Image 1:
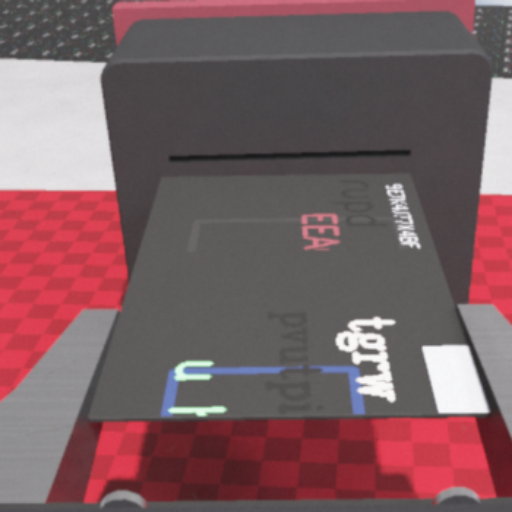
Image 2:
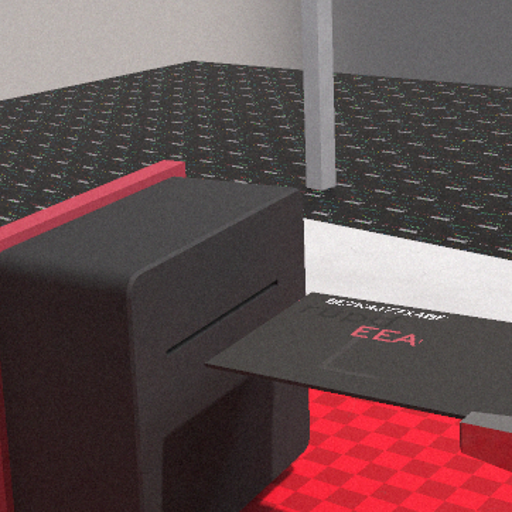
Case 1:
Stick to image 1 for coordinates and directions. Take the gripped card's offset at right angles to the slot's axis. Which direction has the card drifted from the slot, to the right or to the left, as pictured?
It has drifted to the left.

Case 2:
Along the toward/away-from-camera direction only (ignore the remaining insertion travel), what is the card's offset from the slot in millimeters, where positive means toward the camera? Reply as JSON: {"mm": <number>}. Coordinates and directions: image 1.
{"mm": -1}
